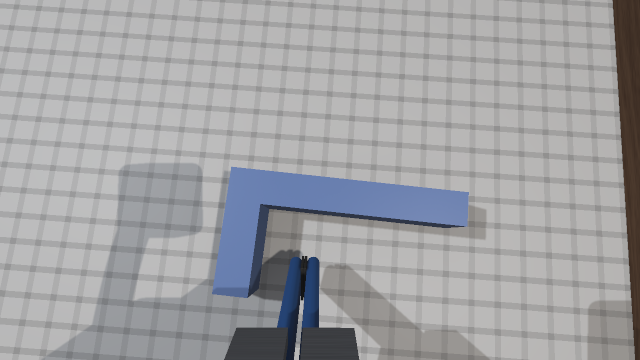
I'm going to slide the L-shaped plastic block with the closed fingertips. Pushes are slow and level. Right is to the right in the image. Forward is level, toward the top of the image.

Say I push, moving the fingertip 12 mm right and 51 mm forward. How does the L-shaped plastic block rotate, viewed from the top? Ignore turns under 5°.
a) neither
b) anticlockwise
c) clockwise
a
